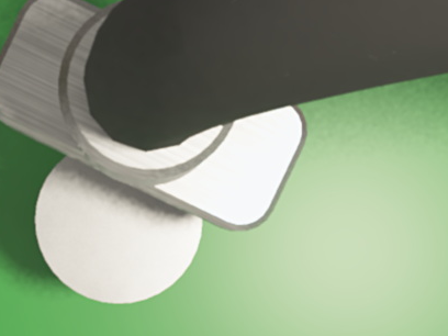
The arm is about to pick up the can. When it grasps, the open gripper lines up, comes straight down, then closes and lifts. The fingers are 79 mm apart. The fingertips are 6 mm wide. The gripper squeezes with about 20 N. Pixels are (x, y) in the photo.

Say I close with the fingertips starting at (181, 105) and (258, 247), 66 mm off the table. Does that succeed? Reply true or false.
false
